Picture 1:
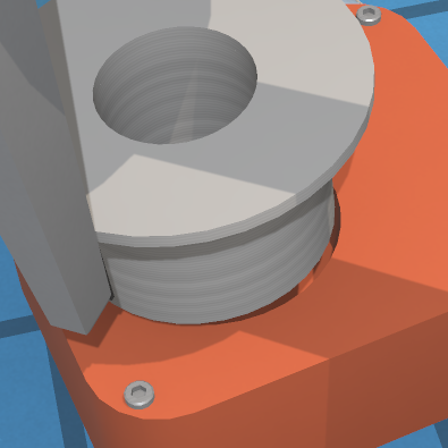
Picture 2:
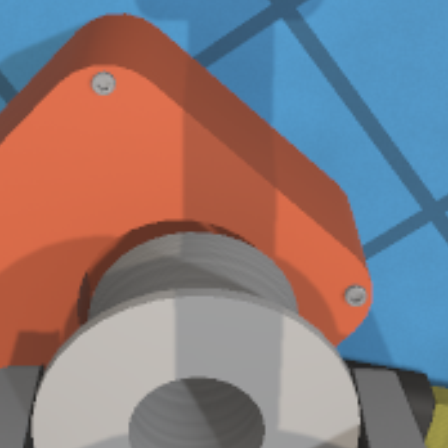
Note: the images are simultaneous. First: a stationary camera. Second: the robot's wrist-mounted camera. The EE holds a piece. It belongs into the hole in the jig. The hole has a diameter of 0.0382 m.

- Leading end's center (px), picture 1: (202, 217)
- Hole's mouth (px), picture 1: (208, 220)
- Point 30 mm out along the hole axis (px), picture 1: (191, 65)
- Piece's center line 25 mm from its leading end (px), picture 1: (176, 89)
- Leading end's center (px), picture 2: (193, 321)
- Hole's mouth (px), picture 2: (181, 311)
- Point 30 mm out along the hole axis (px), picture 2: (176, 429)
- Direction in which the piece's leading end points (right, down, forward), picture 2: [-0.02, -0.36, 0.93]
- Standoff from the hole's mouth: 3.2 mm
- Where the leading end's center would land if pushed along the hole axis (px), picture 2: (193, 310)
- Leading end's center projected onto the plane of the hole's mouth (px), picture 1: (203, 231)
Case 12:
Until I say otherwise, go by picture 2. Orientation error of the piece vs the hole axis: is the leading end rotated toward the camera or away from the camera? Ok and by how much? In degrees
Toward, 3 degrees
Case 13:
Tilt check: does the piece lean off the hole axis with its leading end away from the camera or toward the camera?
Toward
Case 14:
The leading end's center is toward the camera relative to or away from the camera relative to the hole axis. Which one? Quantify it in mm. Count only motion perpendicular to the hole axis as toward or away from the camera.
Toward, 0.3 mm
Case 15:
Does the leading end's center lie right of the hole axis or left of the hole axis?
Right
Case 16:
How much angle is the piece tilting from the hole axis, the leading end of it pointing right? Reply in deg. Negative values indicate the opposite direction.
-2
